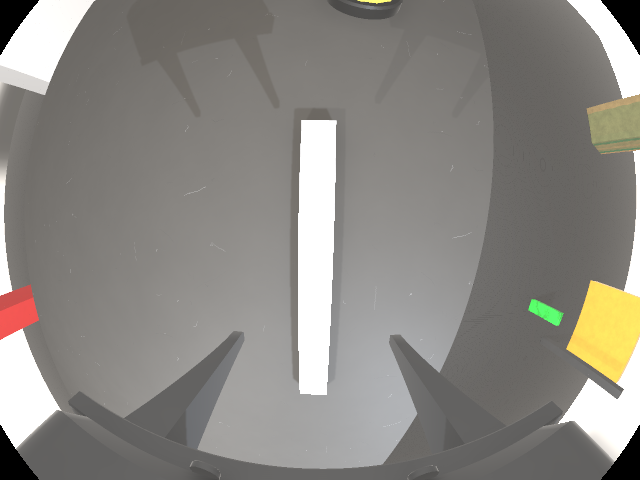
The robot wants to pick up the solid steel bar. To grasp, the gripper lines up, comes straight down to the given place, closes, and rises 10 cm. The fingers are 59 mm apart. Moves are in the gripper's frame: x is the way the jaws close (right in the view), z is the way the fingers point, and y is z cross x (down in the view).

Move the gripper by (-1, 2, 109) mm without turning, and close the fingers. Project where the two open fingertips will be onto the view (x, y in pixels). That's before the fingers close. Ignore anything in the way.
(281, 270) and (351, 272)

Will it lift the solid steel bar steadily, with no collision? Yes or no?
Yes

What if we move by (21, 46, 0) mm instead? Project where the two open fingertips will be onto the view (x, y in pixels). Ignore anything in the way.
(298, 412) and (413, 406)

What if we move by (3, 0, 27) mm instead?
(265, 309) and (381, 311)
